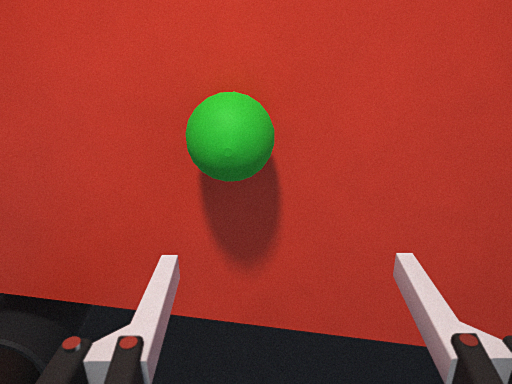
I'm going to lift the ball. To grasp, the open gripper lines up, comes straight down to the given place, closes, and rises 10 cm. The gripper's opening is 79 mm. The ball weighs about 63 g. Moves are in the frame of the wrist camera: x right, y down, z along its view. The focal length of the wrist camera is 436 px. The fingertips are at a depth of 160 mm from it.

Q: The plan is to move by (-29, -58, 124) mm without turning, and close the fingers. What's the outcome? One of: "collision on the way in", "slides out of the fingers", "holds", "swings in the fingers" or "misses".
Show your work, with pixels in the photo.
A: Open fingertips: (168, 144) and (289, 143)
Their height above the table: 37 mm
Way in: clear.
The fingers overlap it by 22 mm from their tips.
Width at the pads: 55 mm
Once gripped, the pads press on it about 10° from head-on.
Weight: about 63 g
Center of mass: (230, 137), 2 mm horizontally from the middle of where it's gripped
The pads can hold that.
Answer: holds

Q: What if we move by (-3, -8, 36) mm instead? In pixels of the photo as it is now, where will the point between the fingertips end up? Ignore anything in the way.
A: (274, 233)

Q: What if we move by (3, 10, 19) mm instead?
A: (289, 282)

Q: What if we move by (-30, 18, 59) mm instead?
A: (217, 281)

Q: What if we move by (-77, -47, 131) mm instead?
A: (157, 162)

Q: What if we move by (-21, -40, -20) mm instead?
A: (224, 151)

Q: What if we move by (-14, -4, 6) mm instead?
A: (249, 252)

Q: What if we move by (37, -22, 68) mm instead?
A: (348, 200)
